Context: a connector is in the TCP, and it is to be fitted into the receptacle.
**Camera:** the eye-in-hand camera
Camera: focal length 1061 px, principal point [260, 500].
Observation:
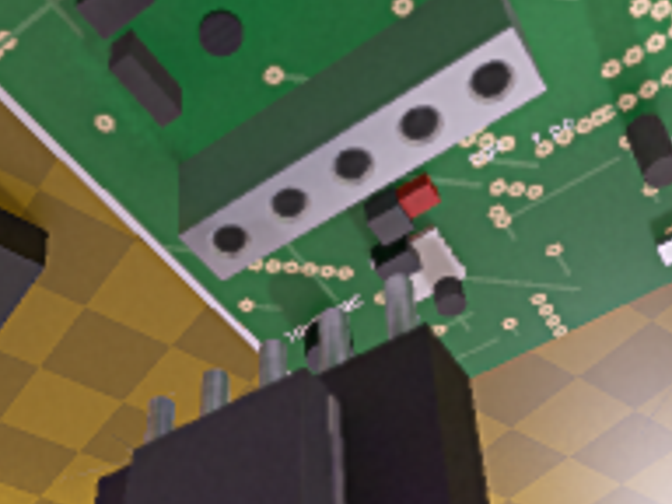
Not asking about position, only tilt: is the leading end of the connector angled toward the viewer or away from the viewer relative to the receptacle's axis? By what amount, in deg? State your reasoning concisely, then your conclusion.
If it were straight, the connector would be seen about 45° from end-on
It's seen about 44° from end-on
Its rear end leans 45 - 44 = 1° toward the viewer, so its leading end points away from the viewer
So: away, 1 degree
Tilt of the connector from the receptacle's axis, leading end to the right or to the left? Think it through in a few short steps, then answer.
Leading end at [272, 349]
10 mm back along its center line: [272, 415]
If it were straight, that would be at [278, 416]
The difference has a component of 5.5 px to the left
At about 9.42 px/mm, that's 5.5 / 9.42 = 0.6 mm
Its rear end leans asin(0.6 / 10) = 3° that way, so its leading end points to the right
So: right
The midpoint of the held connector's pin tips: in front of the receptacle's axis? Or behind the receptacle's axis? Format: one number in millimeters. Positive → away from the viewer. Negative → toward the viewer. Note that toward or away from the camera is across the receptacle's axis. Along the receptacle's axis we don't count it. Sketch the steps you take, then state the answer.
Leading end at [272, 349], receptacle at [352, 167]
Gap along the axis ≈ 9.4 mm
Pushed straight in, it lands at [267, 292]
Its miss has a component of 111.7 px away from the viewer
Scale that way ≈ 7.21 px/mm
Offset = 111.7 / 7.21 = 15.5 mm
So: +15.5
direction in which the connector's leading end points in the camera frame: [0.01, -0.79, 0.61]
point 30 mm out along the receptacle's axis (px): [388, 374]
